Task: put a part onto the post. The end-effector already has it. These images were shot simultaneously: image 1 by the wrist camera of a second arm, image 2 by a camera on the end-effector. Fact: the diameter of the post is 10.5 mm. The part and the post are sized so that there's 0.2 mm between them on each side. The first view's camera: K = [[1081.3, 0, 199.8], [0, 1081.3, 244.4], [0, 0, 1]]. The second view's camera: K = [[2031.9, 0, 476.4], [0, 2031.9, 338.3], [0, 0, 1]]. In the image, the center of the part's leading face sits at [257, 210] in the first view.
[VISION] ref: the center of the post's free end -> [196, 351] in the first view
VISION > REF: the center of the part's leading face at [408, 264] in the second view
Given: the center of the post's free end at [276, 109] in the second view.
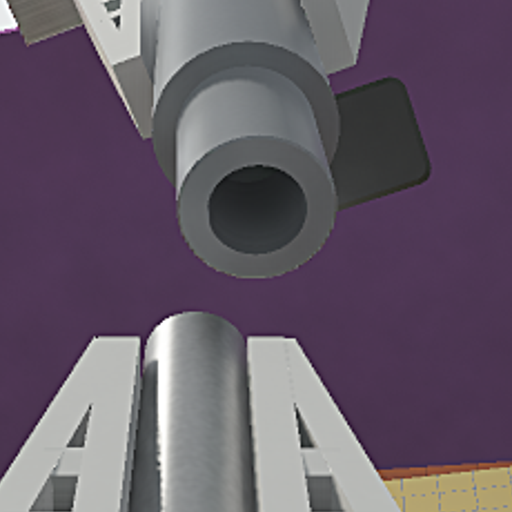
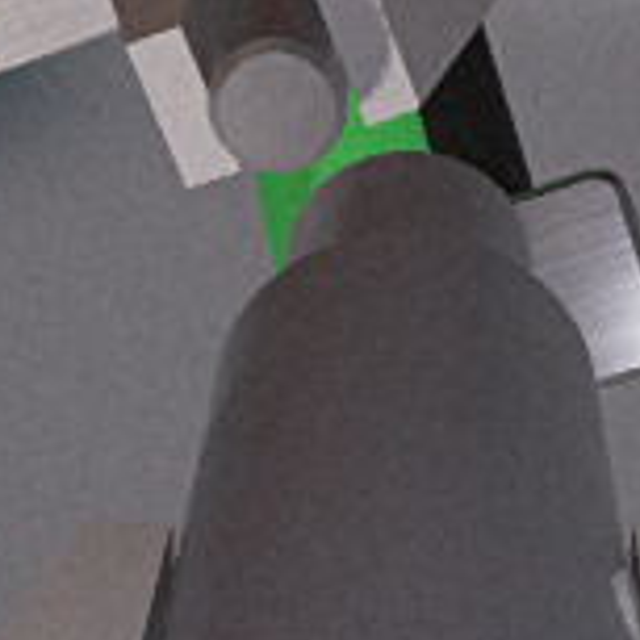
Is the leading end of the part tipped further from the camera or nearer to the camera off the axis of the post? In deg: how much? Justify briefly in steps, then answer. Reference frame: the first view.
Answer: Leading end at [257, 210]
50 mm back along its center line: [234, 57]
If it were straight, that would be at [245, 71]
The difference has a component of 14.3 px nearer to the camera
At about 6.52 px/mm, that's 14.3 / 6.52 = 2.2 mm
Its rear end leans asin(2.2 / 50) = 3° that way, so its leading end points further from the camera
Answer: Further, 3°
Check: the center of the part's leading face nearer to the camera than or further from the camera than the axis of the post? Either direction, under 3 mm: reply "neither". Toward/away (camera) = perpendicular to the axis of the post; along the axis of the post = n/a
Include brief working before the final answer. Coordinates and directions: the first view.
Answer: The first view: leading end at [257, 210], post at [196, 351]
The second view: leading end at [408, 264], post at [276, 109]
Let g be the gap along the axis, d the offset away from the first view's camera, and s the offset to the right in the first view
s ≈ 6.7 mm
In the first view it looks 15.3 mm out along the axis: 0.53 g - 0.85 d + 0.05 s = 15.3
In the second view it looks 11.0 mm across the axis (right is positive): -0.49 d + 0.87 s = 11.0
Solving: g = 11.3 mm, d = -10.6 mm
Answer: Nearer
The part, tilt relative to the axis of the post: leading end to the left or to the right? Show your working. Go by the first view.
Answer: Leading end at [257, 210]
50 mm back along its center line: [234, 57]
If it were straight, that would be at [245, 71]
The difference has a component of 10.5 px to the left
At about 6.73 px/mm, that's 10.5 / 6.73 = 1.6 mm
Its rear end leans asin(1.6 / 50) = 2° that way, so its leading end points to the right
Answer: Right
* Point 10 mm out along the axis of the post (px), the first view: [197, 303]
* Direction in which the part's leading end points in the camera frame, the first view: [0.02, 0.48, -0.88]
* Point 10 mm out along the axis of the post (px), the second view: [269, 151]
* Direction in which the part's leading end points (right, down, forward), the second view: [-0.02, -0.44, 0.90]
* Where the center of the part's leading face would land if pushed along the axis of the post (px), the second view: [407, 209]
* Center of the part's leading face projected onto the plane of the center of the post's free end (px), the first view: [261, 259]
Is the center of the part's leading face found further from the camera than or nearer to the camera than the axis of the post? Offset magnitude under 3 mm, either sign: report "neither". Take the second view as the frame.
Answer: Further
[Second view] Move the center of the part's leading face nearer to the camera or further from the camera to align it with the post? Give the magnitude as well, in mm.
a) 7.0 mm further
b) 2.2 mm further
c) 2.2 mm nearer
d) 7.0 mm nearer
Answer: d
